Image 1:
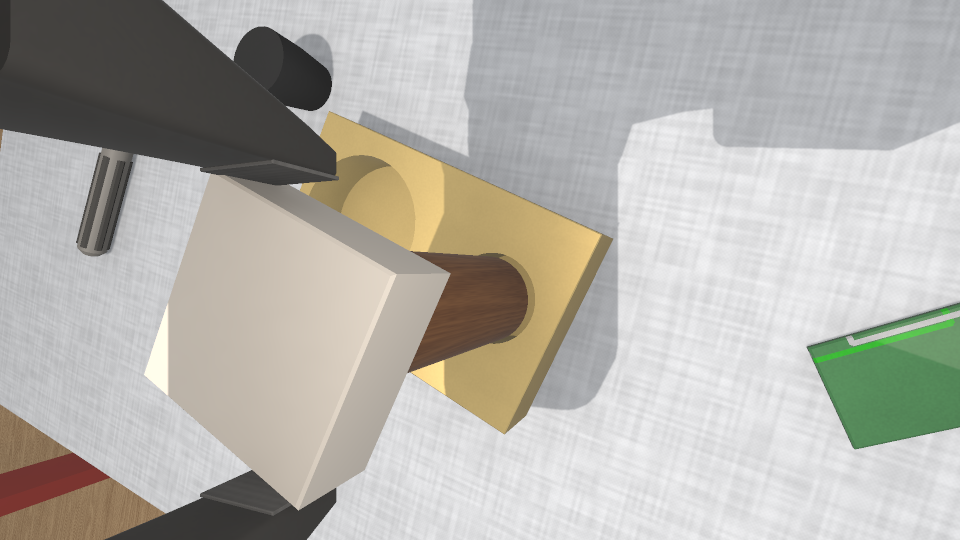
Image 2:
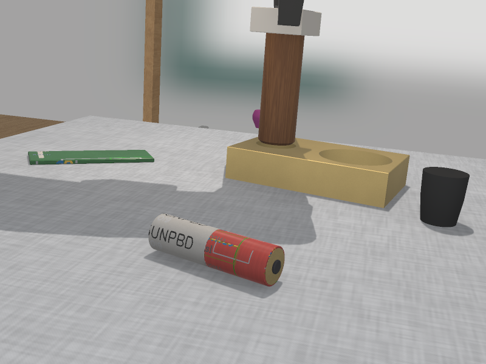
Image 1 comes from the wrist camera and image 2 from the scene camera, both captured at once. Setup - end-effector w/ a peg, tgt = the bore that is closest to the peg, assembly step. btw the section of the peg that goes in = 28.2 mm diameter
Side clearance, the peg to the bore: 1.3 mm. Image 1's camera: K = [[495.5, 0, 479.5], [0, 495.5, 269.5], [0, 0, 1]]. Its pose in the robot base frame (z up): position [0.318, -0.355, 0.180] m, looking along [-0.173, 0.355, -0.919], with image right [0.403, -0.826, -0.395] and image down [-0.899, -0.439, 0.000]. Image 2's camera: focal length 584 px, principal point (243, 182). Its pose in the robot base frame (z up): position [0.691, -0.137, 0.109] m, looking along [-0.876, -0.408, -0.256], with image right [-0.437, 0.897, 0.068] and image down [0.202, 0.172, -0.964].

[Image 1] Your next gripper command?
It's lined up and straight, so push it straight in.
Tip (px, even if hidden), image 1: (489, 298)
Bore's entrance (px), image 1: (491, 298)
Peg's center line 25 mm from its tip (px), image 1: (457, 302)
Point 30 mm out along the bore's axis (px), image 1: (451, 303)
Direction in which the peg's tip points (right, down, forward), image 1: [0.40, 0.00, 0.92]
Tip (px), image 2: (276, 142)
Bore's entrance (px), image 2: (276, 144)
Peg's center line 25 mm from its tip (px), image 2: (278, 109)
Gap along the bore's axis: 2 mm
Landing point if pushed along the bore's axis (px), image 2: (276, 144)
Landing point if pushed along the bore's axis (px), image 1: (491, 298)
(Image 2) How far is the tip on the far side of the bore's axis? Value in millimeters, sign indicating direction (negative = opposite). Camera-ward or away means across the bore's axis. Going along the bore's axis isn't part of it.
0
